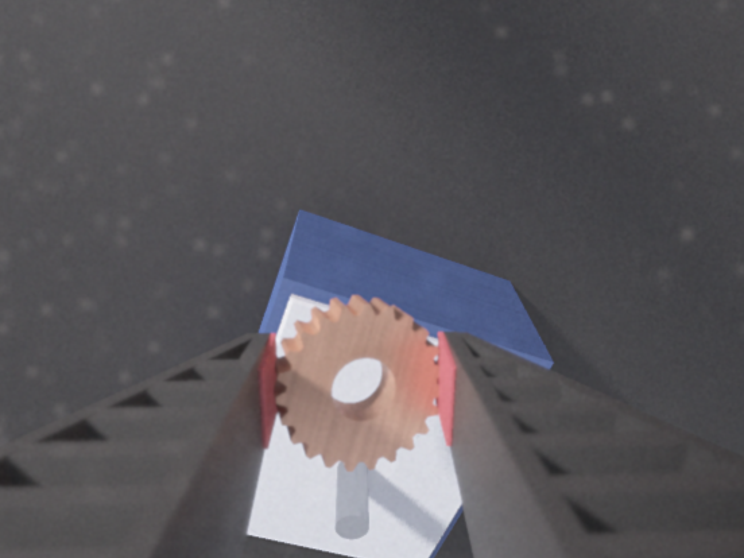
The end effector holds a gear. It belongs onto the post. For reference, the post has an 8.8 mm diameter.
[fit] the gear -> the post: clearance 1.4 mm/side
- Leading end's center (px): (352, 373)
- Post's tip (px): (352, 527)
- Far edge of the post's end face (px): (352, 539)
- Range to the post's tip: 16.0 cm
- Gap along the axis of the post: 11.8 mm
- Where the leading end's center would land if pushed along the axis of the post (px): (352, 341)

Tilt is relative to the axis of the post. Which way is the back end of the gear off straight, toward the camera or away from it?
Toward the camera, by 18°.

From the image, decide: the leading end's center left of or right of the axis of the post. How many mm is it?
0.0 mm

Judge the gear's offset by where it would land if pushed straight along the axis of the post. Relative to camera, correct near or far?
Far

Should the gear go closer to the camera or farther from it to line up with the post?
Farther

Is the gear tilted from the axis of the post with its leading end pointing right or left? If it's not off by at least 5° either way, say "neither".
Left

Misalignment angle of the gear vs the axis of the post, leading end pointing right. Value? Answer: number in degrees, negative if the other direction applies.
-13
